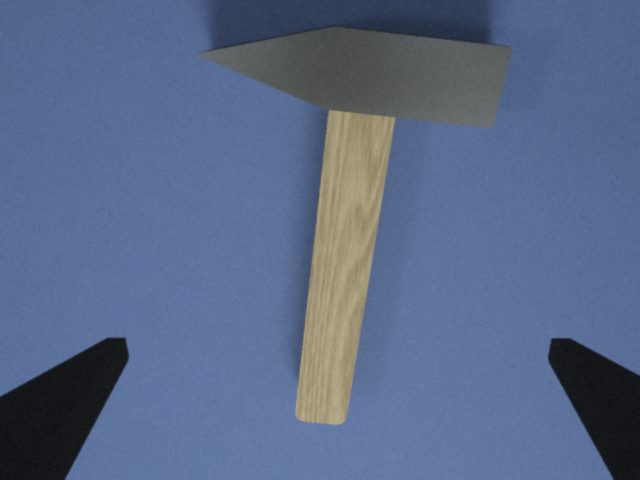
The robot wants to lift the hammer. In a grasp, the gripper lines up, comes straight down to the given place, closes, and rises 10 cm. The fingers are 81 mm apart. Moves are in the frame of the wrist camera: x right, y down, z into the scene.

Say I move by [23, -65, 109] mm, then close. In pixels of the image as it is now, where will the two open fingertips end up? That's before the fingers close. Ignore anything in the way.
[283, 130] and [486, 128]

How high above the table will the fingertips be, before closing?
13 mm

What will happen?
It's held firmly, and lifts cleanly.
